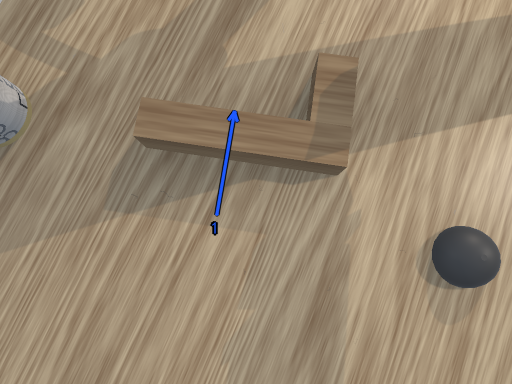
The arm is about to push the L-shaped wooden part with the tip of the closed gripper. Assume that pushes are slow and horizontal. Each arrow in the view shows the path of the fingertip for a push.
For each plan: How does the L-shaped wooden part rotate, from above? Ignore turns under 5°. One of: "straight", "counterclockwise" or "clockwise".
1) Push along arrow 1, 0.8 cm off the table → clockwise
